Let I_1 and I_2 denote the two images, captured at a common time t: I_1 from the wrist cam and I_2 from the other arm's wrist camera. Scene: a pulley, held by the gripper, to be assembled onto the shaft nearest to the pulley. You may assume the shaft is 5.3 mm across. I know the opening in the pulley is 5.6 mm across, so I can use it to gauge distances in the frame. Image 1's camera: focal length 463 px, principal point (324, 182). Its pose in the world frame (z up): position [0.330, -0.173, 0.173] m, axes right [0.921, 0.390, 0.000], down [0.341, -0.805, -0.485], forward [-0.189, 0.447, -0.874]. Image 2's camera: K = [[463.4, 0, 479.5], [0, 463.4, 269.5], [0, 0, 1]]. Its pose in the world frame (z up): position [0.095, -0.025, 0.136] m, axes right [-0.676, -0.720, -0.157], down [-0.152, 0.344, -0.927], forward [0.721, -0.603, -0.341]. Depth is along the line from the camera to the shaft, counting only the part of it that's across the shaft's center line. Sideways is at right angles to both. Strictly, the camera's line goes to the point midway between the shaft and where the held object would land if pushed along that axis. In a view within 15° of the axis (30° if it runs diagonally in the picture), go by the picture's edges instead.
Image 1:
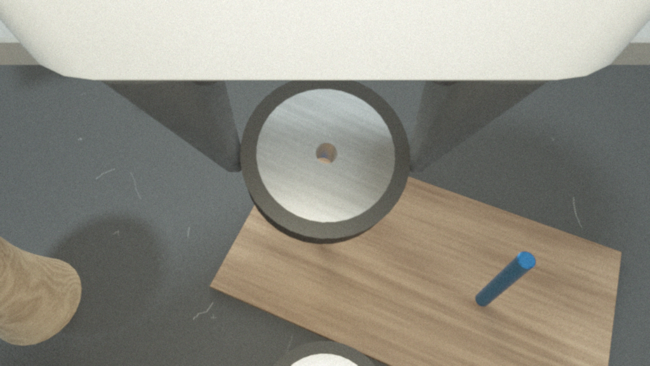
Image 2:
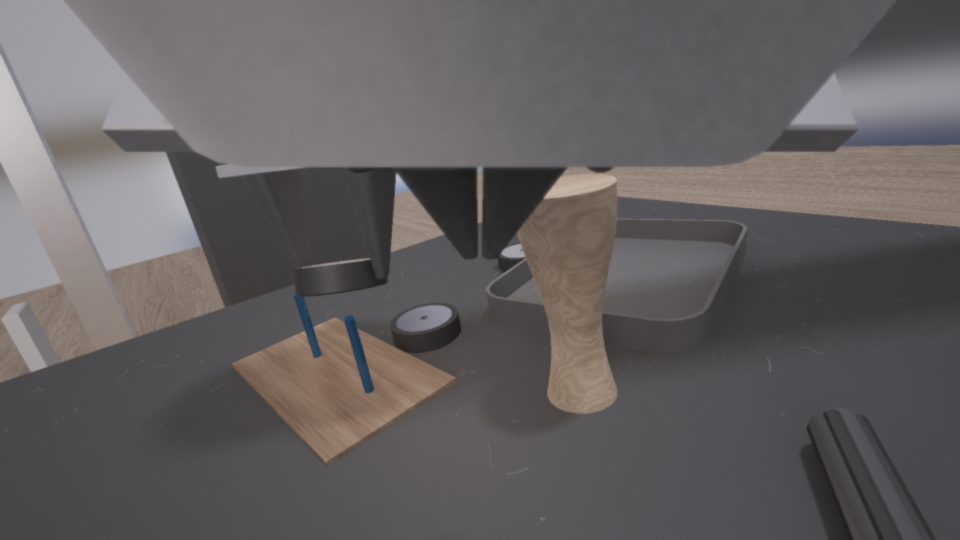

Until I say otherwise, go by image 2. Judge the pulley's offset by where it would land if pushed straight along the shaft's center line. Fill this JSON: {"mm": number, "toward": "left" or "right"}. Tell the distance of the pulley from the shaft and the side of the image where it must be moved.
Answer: {"mm": 1.4, "toward": "left"}

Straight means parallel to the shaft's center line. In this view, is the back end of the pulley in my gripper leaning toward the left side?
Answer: No

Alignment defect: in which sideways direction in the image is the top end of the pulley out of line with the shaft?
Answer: Right

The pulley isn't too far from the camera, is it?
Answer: Yes, it is.

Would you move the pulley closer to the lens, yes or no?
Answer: Yes

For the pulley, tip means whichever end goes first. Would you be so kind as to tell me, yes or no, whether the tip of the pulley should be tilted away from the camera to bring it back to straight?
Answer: Yes

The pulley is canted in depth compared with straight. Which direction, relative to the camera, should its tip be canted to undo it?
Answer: Away from the camera
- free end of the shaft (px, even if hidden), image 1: (320, 182)
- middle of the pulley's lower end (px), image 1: (322, 167)
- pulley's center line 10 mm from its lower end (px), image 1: (325, 156)
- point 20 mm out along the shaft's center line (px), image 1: (319, 147)
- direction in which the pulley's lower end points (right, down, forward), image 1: [-0.08, 0.24, 0.97]
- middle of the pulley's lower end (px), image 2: (343, 288)
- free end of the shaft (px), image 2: (348, 317)
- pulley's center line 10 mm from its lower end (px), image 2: (340, 268)
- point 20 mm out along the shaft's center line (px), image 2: (338, 280)
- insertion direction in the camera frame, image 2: [0.16, 0.93, 0.34]
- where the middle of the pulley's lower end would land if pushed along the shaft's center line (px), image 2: (351, 314)
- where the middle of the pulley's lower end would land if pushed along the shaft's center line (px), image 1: (322, 190)
